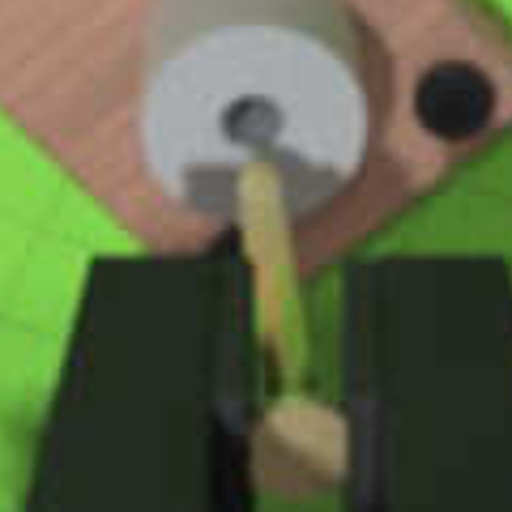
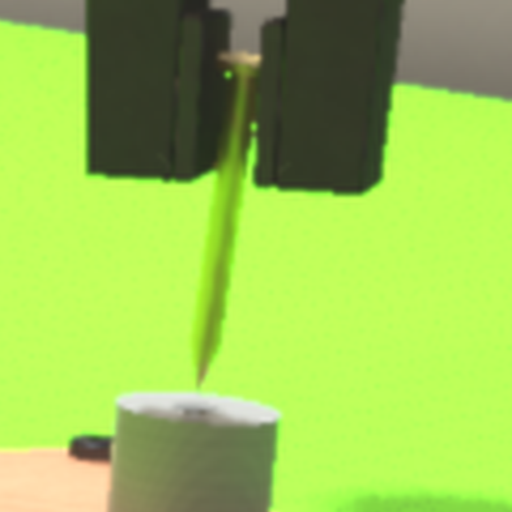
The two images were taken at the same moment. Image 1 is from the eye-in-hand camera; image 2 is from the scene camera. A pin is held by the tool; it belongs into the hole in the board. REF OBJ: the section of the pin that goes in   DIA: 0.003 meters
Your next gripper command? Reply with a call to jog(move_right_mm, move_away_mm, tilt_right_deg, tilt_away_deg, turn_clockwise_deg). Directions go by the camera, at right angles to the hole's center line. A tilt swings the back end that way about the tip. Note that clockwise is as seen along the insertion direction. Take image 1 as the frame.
jog(0.0, -1.0, -3, -2, 0)
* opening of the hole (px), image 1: [253, 126]
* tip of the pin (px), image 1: [254, 152]
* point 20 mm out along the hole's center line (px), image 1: [260, 288]
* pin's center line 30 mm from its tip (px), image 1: [297, 436]
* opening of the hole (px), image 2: [198, 407]
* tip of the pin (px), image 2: [198, 389]
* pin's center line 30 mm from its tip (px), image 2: [246, 74]
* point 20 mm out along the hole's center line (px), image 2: [218, 196]
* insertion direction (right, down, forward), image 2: [-0.10, 0.99, 0.11]
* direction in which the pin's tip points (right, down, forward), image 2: [-0.15, 0.98, 0.16]
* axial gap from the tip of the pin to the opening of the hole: 2 mm
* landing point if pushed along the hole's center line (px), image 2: [196, 409]
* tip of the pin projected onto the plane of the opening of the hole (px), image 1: [253, 139]

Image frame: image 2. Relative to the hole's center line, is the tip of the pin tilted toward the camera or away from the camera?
away

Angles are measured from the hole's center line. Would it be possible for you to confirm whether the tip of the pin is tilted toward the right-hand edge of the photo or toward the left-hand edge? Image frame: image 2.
It is tilted toward the left-hand edge.

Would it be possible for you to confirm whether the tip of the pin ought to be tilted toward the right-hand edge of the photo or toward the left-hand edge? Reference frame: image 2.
It ought to be tilted toward the right-hand edge.
